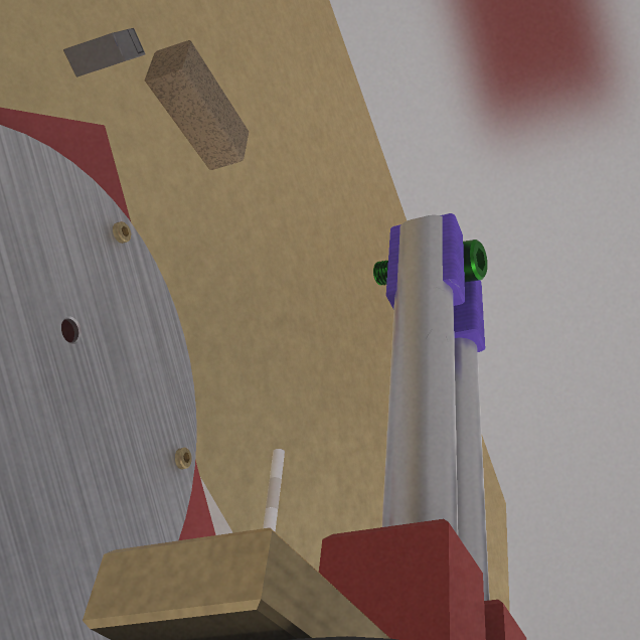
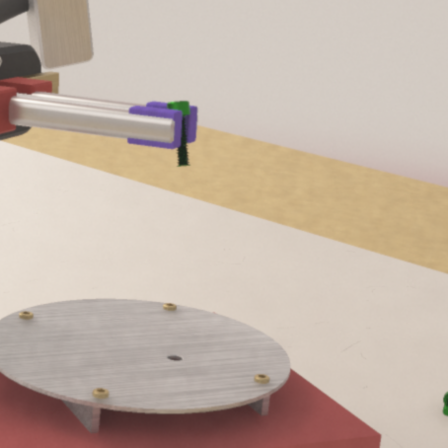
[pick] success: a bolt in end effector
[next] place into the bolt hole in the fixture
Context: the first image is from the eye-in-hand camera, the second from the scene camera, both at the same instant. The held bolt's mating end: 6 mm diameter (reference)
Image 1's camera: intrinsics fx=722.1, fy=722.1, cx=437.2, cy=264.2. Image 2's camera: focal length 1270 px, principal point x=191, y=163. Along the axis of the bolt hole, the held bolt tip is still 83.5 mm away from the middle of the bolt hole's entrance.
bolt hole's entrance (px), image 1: x=71, y=330
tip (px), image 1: x=379, y=273
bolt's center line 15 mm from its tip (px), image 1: x=434, y=265
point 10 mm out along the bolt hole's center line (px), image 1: x=104, y=321
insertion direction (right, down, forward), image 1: [-0.95, 0.24, 0.18]
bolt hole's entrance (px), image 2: x=174, y=357
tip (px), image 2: x=183, y=166
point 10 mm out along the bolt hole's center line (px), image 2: x=177, y=335
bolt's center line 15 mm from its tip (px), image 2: x=180, y=129
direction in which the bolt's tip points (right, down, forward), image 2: [0.09, 1.00, 0.01]
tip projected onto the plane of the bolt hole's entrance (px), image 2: x=165, y=359
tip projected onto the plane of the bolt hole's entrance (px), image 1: x=79, y=348
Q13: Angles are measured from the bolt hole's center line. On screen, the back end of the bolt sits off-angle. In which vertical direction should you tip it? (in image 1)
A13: Up
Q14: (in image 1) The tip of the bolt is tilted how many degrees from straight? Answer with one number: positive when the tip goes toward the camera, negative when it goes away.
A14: -15°
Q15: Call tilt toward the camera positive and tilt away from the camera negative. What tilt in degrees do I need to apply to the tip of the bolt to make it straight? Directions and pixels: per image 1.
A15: +15°
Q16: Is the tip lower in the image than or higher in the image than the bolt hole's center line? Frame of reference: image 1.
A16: lower
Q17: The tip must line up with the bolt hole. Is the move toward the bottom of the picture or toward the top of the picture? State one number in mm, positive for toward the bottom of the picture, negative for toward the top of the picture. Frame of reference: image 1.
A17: -5
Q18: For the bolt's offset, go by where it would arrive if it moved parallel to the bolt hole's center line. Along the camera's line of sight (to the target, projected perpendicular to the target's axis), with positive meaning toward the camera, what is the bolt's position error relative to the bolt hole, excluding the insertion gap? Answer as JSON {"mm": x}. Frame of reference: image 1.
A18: {"mm": -1}
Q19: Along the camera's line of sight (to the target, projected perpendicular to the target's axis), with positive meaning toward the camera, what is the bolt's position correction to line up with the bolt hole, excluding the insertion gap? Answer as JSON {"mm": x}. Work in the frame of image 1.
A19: {"mm": 1}
